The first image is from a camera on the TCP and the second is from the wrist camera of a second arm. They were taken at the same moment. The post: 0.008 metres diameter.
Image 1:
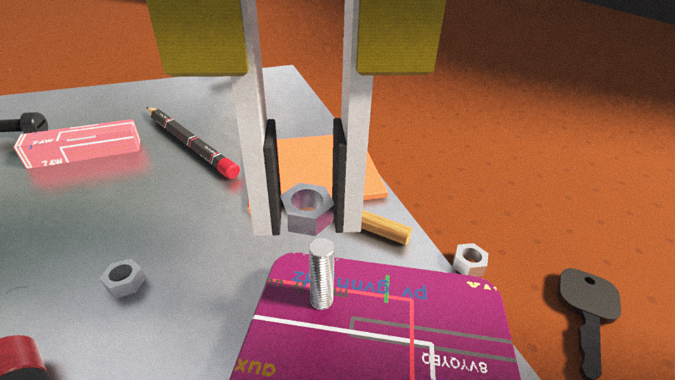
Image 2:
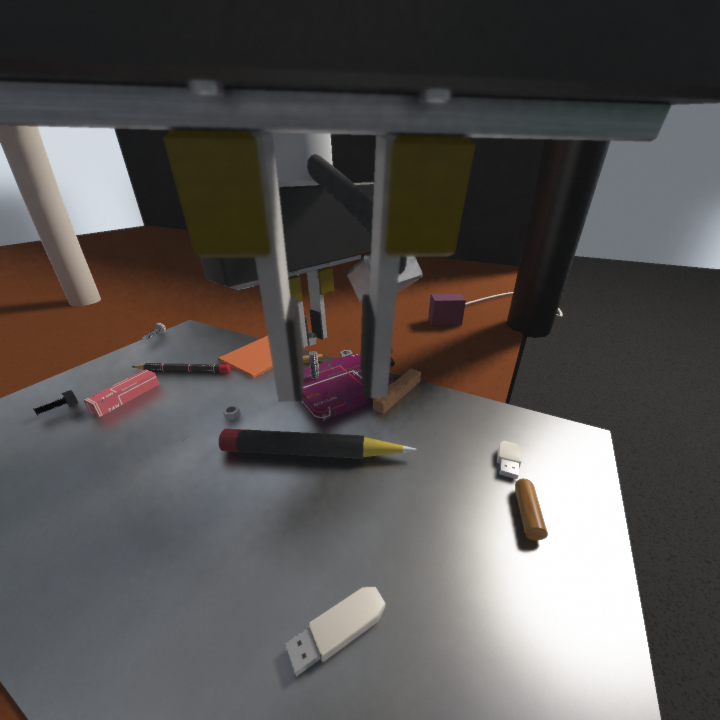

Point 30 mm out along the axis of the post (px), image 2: (310, 323)

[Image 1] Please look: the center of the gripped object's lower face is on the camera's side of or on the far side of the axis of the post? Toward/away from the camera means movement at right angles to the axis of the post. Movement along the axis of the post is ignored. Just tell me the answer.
Camera's side

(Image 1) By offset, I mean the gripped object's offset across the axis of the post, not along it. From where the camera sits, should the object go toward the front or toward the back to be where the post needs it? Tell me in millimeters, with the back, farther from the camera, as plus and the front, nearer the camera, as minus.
+1.4 mm

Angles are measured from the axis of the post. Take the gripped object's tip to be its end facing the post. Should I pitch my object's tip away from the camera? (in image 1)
No.

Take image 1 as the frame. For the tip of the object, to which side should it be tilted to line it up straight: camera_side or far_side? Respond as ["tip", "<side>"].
["tip", "camera_side"]
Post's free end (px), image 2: (313, 352)
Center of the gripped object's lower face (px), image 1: (306, 217)
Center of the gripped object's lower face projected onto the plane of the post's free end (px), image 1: (307, 250)
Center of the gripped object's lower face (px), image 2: (309, 342)
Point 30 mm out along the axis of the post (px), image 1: (321, 164)
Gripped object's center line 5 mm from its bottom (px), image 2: (309, 337)
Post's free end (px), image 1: (321, 246)
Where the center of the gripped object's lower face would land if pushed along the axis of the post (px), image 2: (310, 354)

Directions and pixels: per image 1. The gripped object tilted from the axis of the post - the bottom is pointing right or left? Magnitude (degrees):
3° left
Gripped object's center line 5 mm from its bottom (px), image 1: (307, 204)
